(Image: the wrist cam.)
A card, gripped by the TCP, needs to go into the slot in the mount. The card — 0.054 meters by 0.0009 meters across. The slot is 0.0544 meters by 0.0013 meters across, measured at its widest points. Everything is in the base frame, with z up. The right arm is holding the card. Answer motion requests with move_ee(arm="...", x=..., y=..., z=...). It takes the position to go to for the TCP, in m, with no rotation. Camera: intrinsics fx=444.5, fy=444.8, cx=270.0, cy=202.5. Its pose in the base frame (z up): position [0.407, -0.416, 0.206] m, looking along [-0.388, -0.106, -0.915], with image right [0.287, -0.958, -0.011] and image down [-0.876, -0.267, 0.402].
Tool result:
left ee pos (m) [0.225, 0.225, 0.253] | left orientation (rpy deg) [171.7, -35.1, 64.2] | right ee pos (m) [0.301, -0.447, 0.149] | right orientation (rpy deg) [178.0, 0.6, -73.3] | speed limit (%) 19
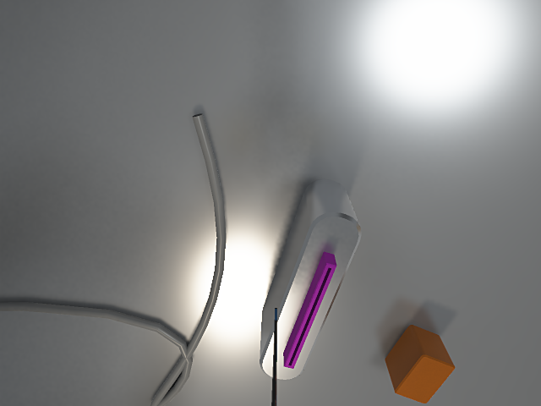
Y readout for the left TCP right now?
0.225 m
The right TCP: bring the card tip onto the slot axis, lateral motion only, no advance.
move_ee(arm="right", x=0.306, y=-0.460, z=0.149)
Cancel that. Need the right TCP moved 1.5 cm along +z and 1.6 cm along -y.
move_ee(arm="right", x=0.301, y=-0.463, z=0.164)
